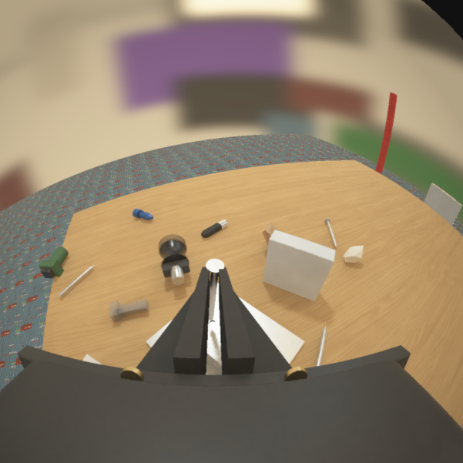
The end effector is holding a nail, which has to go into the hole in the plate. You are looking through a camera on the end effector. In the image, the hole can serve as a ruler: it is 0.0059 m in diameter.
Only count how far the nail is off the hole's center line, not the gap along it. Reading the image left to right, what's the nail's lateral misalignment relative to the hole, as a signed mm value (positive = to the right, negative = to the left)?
-1.8 mm
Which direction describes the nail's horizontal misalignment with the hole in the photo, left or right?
Left
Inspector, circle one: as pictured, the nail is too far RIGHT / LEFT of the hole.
Left
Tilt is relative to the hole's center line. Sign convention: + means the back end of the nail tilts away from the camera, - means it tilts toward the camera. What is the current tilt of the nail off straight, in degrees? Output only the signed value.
-2
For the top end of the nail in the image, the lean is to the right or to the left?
right
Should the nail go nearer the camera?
No
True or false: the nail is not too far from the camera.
True
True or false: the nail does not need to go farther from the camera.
False
